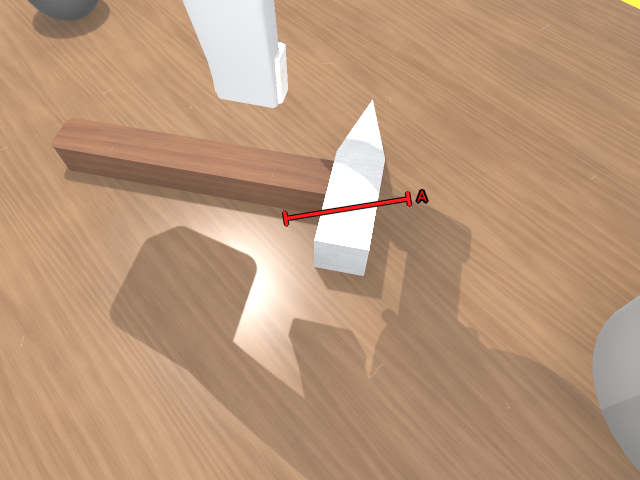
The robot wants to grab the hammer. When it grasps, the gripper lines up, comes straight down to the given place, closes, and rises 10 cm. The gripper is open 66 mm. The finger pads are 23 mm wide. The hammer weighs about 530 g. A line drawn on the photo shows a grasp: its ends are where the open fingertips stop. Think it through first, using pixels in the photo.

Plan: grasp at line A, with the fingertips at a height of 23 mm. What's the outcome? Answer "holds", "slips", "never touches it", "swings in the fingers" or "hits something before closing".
Open fingertips: [285, 218] and [408, 198]
Way in: clear.
The fingers overlap it by 4 mm from their tips.
Width at the pads: 38 mm
Once gripped, the pads press on it head-on.
Weight: about 530 g
Center of mass: [338, 191], 19 mm horizontally from the middle of where it's gripped
The pads can hold that.
Answer: holds
